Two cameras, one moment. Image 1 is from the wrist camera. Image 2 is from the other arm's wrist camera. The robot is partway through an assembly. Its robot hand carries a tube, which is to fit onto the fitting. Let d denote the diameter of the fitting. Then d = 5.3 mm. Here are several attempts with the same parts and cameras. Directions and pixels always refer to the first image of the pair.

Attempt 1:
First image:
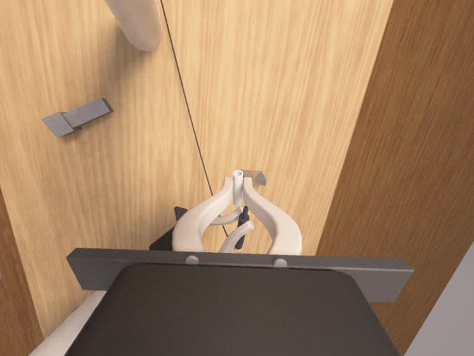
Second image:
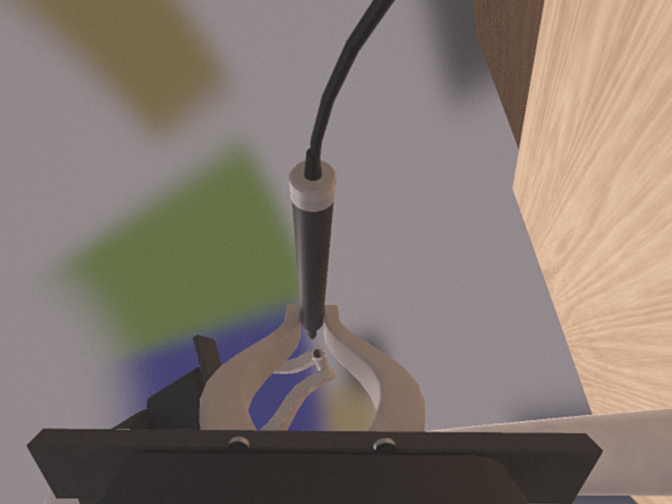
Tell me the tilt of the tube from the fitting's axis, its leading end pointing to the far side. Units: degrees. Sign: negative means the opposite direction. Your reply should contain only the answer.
-6.8

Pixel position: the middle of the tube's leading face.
(237, 202)

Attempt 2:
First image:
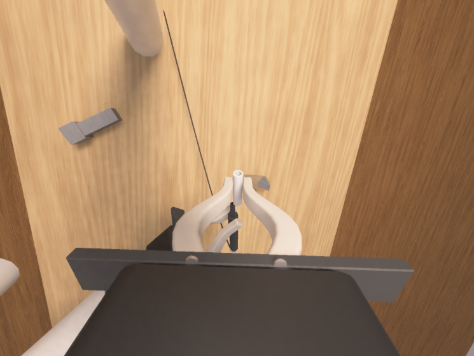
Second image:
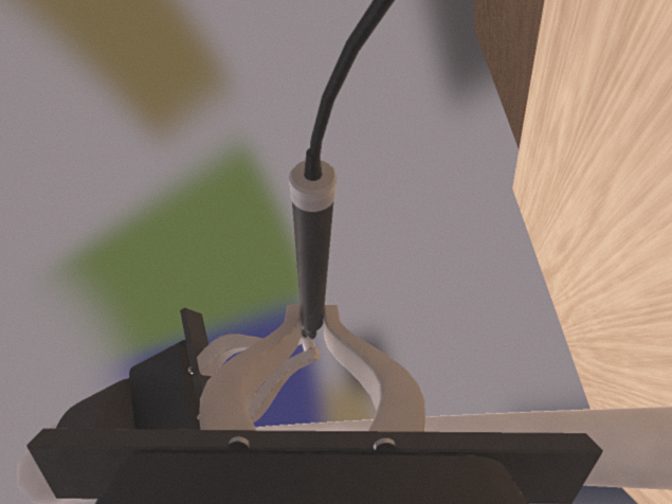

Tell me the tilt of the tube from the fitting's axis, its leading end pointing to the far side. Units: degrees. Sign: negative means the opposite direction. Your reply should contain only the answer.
-4.2

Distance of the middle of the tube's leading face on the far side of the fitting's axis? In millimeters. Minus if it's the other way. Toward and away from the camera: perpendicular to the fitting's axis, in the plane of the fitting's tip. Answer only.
-3

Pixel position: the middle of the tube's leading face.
(237, 202)

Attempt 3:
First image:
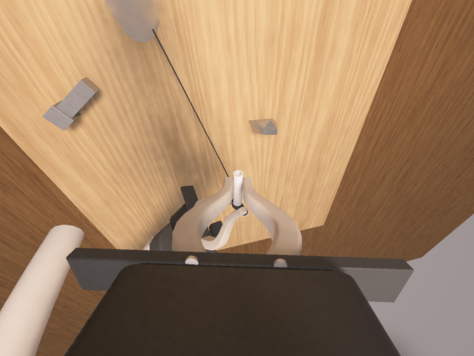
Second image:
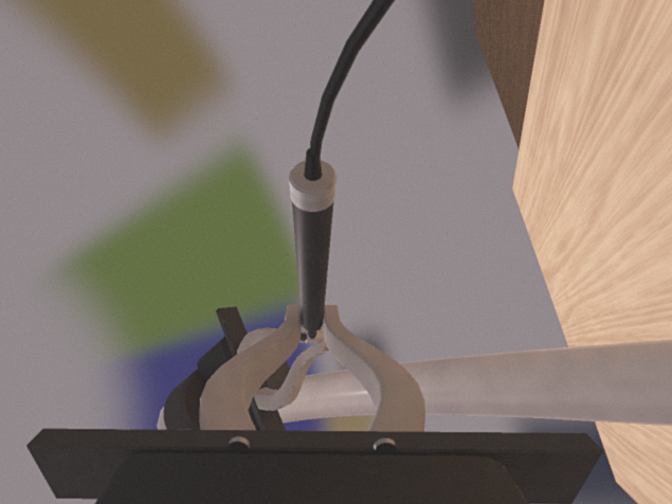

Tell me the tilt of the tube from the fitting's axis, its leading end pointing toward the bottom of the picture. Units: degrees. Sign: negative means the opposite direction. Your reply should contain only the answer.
+30.0

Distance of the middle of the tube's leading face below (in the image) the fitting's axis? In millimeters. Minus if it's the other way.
+4

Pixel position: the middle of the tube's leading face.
(237, 202)

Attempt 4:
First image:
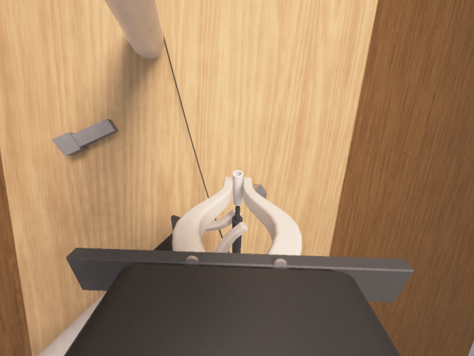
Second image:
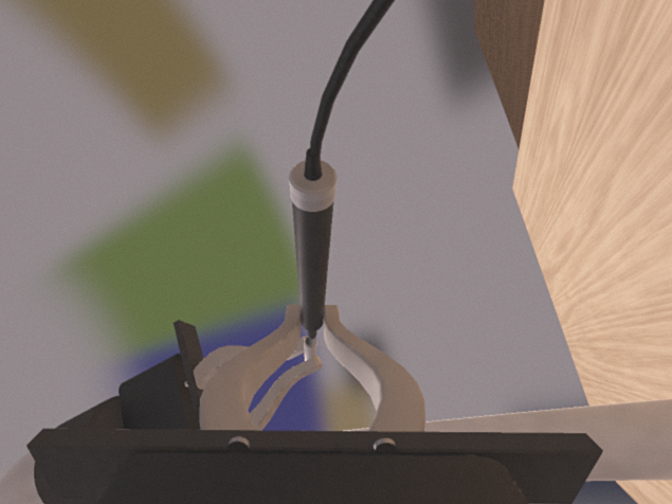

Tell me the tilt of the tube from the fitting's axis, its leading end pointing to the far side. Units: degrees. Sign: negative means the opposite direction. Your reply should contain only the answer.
+0.3

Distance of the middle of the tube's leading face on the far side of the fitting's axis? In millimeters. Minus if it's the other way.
-1

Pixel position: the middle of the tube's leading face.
(237, 202)

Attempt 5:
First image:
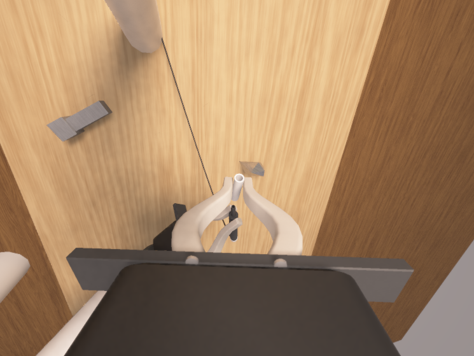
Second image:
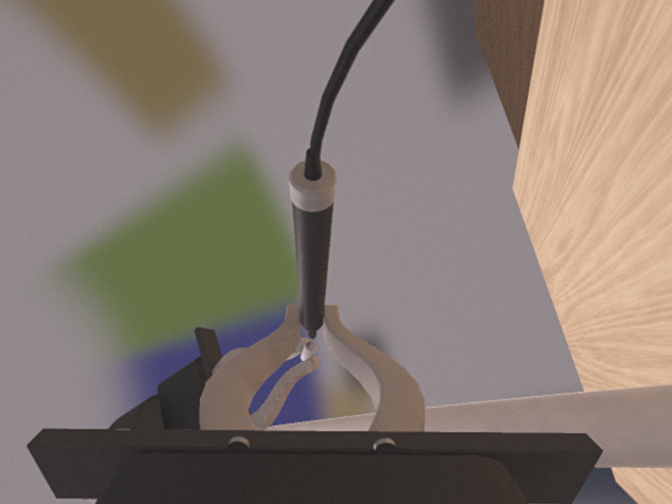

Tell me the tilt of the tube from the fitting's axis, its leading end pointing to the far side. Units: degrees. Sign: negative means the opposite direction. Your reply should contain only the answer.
+4.1

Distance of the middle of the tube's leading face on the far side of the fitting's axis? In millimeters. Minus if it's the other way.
0

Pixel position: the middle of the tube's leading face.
(234, 197)

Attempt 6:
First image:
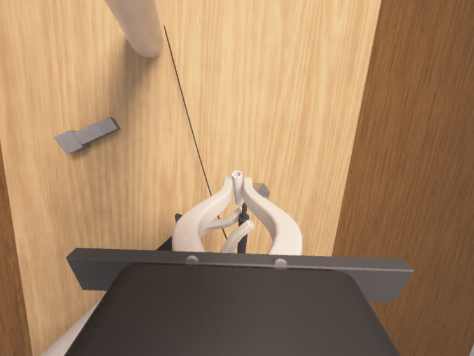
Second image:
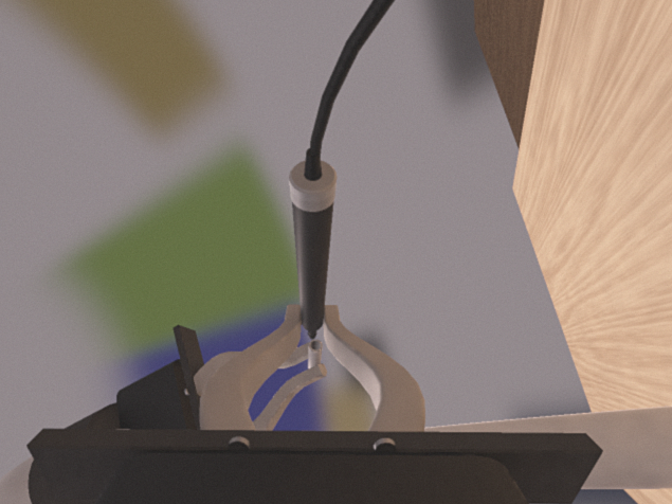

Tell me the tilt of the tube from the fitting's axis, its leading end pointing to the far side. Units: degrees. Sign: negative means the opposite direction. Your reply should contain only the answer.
+2.7

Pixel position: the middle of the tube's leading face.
(239, 202)
